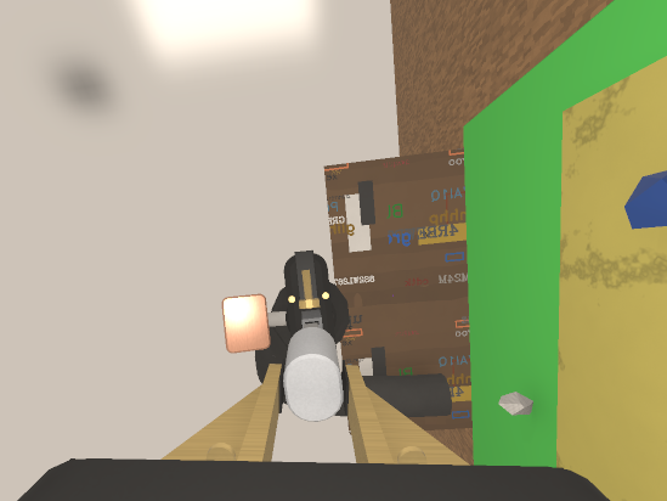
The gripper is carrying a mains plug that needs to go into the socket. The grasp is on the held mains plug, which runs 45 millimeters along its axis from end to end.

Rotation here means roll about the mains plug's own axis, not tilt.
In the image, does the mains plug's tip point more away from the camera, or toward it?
Away

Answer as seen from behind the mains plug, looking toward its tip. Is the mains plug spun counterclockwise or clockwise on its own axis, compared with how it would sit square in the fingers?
Counterclockwise

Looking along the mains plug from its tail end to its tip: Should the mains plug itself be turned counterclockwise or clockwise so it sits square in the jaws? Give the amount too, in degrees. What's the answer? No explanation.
8° clockwise

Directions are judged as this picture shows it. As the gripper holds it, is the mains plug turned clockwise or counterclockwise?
Counterclockwise
